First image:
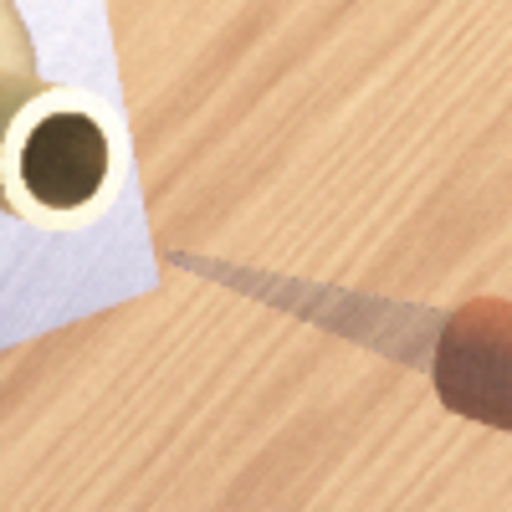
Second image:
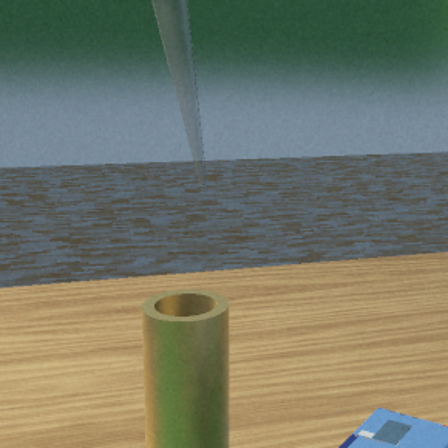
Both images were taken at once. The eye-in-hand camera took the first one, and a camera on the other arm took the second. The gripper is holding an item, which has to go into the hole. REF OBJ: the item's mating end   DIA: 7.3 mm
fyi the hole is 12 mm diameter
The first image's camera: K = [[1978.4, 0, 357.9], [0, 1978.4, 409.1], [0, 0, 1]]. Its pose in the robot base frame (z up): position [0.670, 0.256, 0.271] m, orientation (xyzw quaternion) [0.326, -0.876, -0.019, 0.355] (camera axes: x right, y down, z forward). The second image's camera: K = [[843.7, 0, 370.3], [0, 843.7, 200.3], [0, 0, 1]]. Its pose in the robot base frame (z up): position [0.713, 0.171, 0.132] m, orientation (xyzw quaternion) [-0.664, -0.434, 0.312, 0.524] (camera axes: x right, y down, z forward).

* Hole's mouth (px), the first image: (65, 160)
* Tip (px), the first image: (167, 255)
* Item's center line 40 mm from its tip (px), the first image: (460, 350)
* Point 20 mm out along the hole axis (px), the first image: (156, 191)
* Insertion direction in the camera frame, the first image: [-0.61, -0.26, 0.75]
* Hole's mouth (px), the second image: (185, 304)
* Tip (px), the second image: (203, 184)
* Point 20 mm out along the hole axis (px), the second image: (184, 206)
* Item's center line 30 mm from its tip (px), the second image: (175, 31)
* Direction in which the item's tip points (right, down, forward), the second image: [0.16, 0.98, 0.12]
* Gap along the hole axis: 23.0 mm
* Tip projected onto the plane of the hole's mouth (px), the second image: (204, 294)
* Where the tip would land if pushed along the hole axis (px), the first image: (62, 215)

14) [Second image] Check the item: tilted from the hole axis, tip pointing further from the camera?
No

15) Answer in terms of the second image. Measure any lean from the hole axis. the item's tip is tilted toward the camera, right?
yes

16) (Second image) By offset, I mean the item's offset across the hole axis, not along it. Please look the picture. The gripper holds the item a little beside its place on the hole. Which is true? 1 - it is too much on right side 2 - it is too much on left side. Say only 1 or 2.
1

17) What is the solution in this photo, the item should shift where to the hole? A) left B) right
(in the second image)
A

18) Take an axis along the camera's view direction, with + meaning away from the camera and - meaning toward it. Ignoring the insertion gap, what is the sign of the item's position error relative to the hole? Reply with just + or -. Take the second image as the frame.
+

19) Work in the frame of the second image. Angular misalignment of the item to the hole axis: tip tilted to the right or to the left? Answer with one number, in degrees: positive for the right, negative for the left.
+9

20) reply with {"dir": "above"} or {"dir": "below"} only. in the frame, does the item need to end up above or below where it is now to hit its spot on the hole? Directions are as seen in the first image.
{"dir": "above"}

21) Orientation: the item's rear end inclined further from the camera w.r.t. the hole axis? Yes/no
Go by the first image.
Yes
